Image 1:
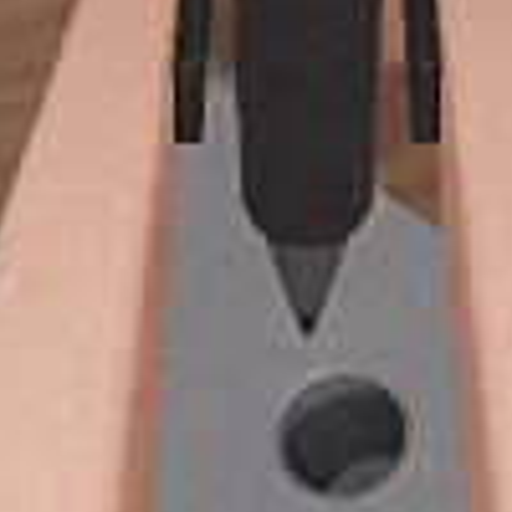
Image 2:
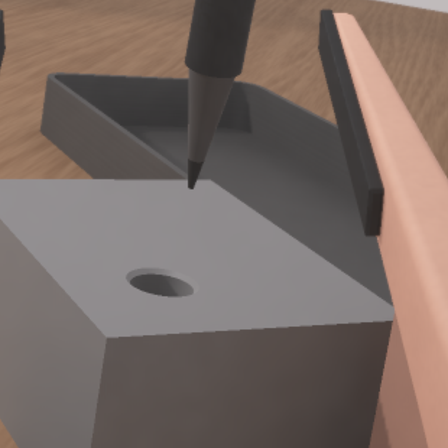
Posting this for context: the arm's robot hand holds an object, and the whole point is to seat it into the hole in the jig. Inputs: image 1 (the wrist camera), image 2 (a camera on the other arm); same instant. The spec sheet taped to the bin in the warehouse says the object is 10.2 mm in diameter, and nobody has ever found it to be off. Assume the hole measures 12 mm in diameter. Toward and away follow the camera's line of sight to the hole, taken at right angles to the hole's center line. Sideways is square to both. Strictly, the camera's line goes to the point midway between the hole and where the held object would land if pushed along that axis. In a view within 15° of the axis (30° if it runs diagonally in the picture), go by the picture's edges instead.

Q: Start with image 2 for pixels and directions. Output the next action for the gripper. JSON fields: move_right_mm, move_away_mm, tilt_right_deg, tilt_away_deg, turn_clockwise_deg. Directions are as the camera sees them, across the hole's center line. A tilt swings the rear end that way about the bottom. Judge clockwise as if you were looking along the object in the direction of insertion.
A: {"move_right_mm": -2.5, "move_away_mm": 1.0, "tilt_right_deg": -1, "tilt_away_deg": 11, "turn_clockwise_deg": 0}
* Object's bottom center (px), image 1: [307, 331]
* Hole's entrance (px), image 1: [340, 430]
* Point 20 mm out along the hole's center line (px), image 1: [305, 356]
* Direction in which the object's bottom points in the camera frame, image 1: [0.00, 0.65, 0.76]
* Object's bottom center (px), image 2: [190, 187]
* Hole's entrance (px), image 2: [162, 282]
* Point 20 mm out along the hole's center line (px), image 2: [178, 179]
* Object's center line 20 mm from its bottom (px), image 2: [209, 88]
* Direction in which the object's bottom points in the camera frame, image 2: [-0.15, 0.92, 0.35]
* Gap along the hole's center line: 1.90 cm
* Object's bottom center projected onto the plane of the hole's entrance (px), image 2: [175, 286]
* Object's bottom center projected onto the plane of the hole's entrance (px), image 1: [340, 403]
